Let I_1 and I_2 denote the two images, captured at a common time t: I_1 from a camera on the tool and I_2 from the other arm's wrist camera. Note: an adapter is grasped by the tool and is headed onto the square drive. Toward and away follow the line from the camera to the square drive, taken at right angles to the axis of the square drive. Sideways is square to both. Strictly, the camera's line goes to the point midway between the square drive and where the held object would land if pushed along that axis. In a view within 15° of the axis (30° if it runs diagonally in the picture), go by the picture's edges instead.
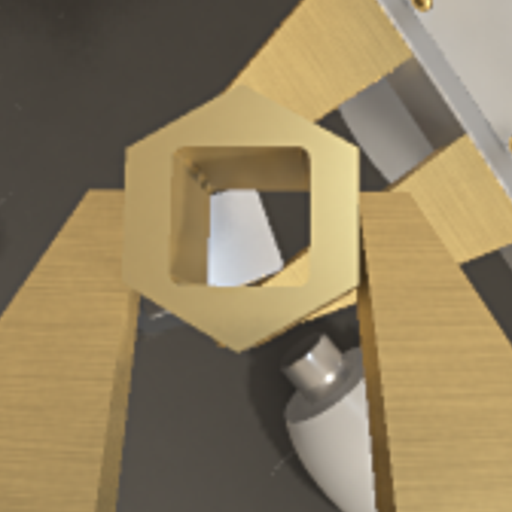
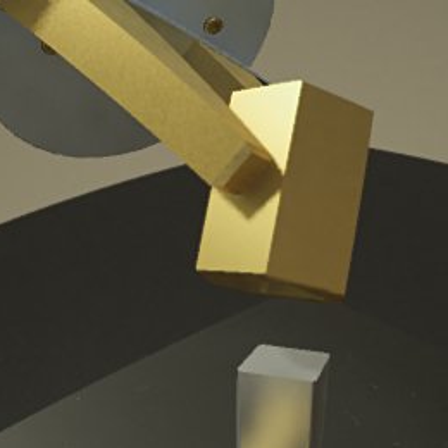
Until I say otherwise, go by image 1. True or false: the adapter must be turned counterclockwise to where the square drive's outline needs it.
True
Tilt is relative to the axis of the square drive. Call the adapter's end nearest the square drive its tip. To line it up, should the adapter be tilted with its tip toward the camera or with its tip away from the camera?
Tilt it 22° with its tip toward the camera.
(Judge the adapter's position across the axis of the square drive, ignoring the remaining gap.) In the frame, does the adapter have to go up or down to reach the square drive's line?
It has to go up in the frame.
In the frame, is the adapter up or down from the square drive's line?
It's down from the line in the frame.
